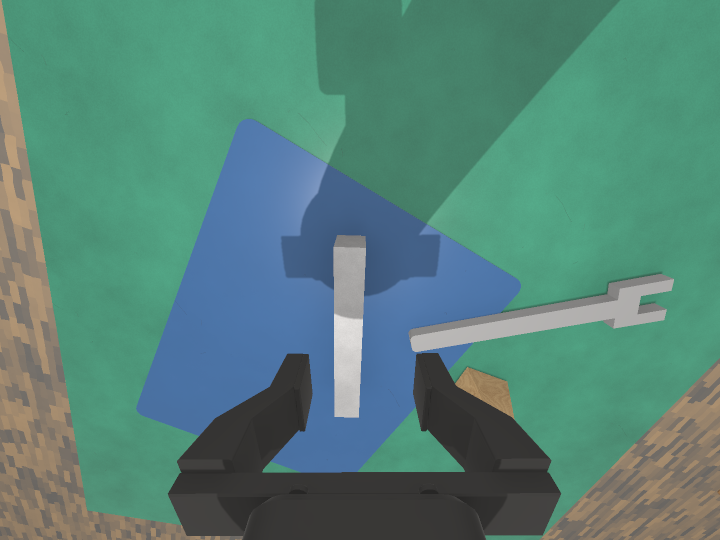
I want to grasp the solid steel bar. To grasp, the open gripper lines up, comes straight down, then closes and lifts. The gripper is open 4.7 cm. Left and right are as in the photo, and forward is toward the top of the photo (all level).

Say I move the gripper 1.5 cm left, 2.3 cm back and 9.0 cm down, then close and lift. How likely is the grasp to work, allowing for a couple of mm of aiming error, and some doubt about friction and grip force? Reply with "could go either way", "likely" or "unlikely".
likely

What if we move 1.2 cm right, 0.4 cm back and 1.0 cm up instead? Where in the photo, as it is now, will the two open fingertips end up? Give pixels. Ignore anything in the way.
[335, 397] and [445, 397]

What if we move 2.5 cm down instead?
[318, 340] and [405, 339]

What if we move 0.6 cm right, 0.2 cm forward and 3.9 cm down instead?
[332, 322] and [413, 321]
